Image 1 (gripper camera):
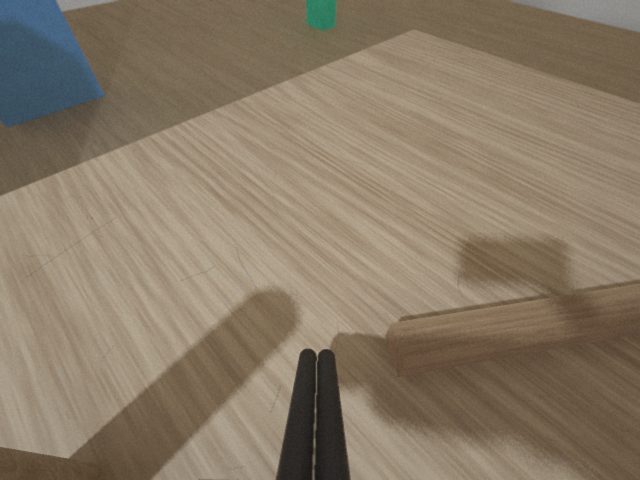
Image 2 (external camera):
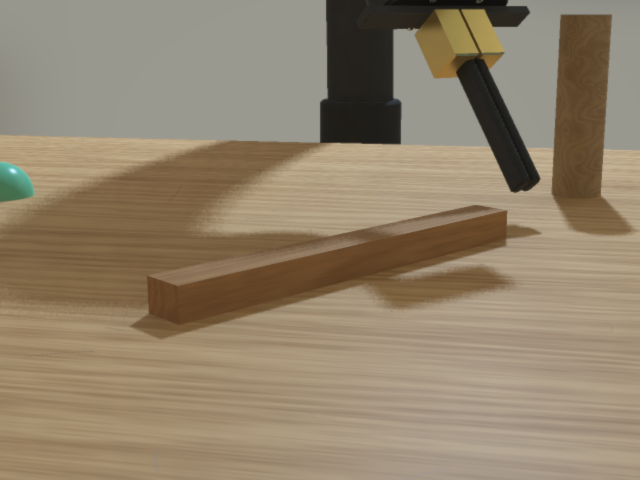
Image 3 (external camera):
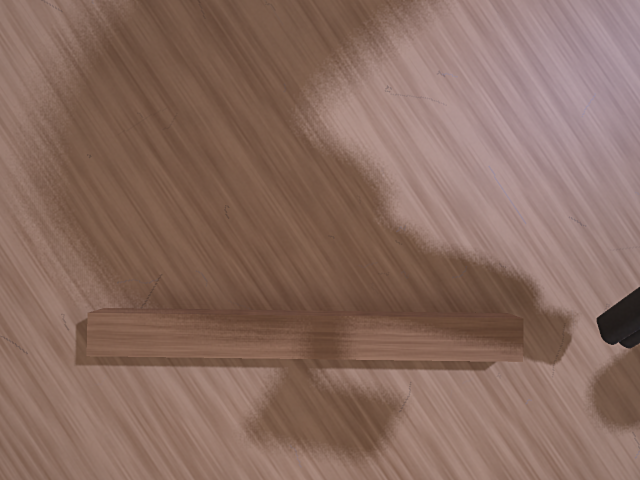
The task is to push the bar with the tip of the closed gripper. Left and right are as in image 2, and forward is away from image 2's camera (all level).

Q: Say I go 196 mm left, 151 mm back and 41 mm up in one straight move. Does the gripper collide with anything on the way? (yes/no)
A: no
